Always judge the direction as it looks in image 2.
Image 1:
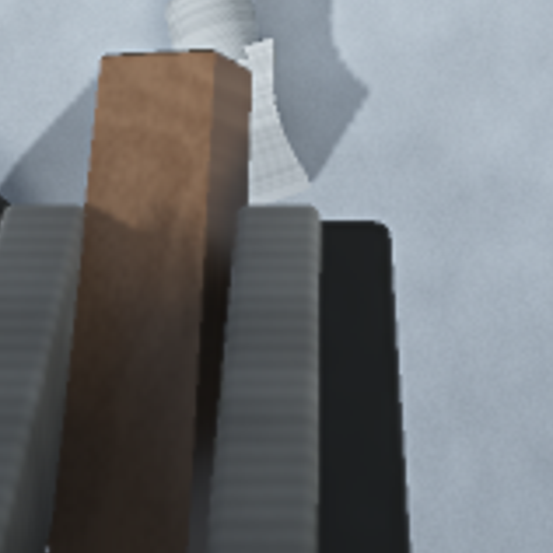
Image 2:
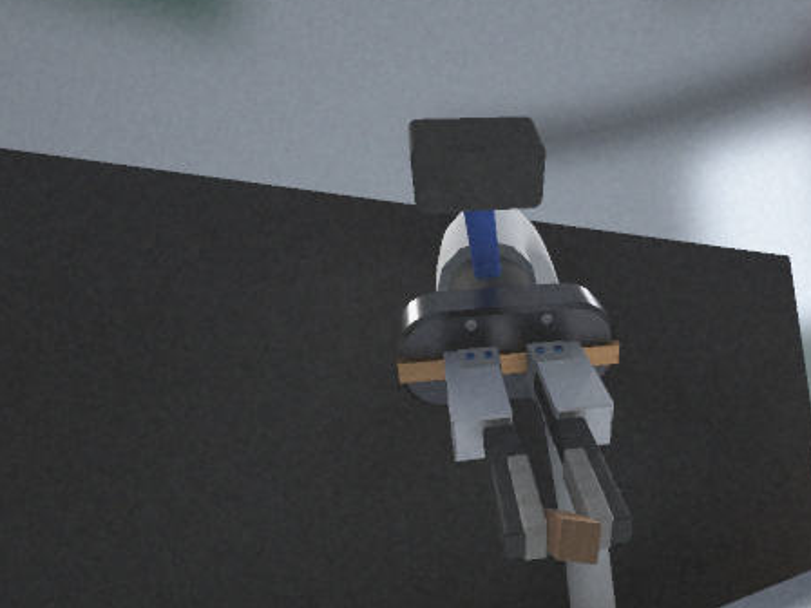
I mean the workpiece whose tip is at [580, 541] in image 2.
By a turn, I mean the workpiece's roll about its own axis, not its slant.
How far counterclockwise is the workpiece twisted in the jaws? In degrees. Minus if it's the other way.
-14
